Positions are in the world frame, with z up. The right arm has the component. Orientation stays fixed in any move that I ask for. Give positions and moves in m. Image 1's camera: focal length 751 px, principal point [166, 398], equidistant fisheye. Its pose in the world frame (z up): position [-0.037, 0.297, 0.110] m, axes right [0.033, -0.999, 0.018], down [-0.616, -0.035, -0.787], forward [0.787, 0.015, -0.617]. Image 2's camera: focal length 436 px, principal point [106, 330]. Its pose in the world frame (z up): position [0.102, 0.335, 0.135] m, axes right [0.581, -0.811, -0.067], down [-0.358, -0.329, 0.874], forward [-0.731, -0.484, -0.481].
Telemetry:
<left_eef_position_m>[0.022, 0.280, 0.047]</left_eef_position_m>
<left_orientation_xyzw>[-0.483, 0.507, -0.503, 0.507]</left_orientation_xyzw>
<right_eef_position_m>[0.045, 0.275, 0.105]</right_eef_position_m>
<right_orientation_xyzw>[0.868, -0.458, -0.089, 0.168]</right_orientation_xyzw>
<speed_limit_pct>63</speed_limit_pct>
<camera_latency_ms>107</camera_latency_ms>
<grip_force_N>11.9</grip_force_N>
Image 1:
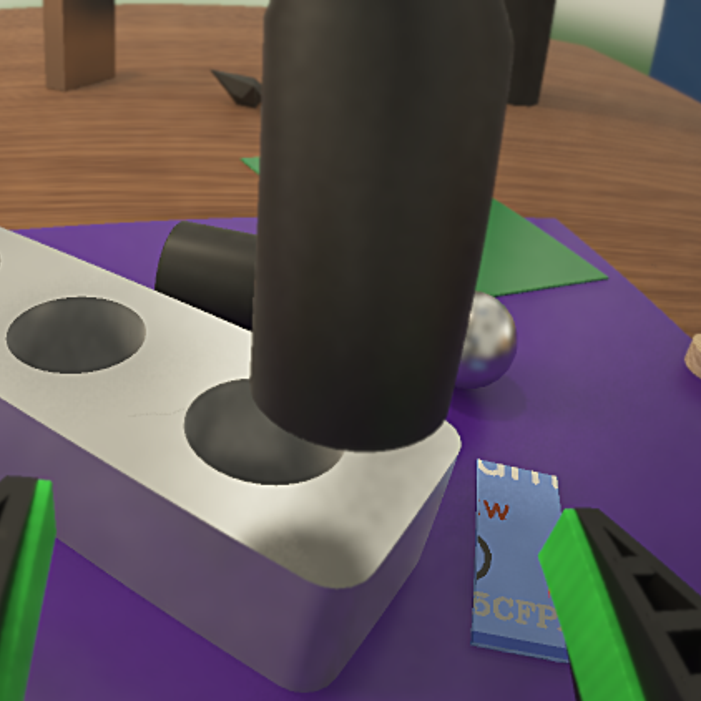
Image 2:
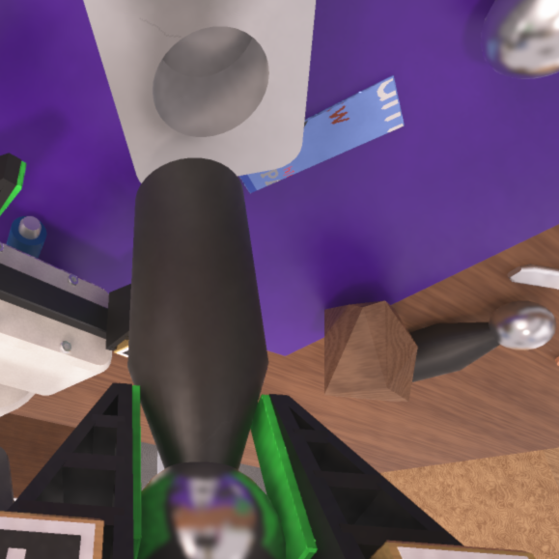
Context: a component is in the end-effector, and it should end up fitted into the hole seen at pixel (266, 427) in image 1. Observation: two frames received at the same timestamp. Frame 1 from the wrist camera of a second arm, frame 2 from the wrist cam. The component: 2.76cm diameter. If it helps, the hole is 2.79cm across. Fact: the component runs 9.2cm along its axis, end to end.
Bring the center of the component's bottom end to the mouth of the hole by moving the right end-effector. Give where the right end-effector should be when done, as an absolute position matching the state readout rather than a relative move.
[0.061, 0.283, 0.084]
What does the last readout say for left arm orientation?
[-0.483, 0.507, -0.503, 0.507]
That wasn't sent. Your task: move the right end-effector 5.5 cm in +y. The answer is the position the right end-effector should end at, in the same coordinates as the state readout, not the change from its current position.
[0.045, 0.330, 0.105]
